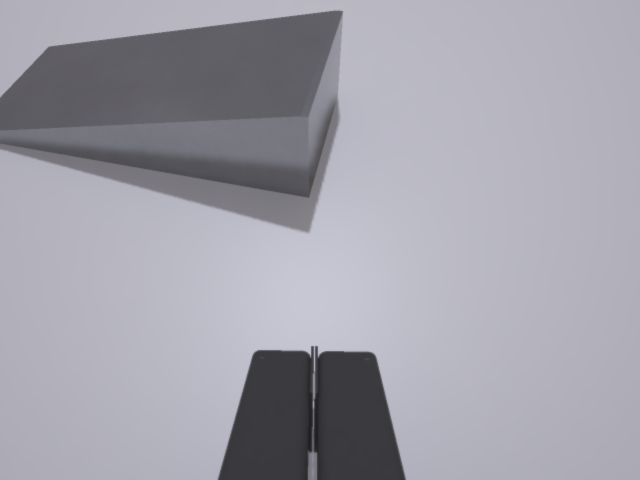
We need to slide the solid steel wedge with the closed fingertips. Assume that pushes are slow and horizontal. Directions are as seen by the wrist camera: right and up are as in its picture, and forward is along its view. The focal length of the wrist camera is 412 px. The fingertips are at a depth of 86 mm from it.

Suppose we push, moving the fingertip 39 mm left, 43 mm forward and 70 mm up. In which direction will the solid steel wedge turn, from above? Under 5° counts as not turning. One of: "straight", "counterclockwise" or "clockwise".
straight
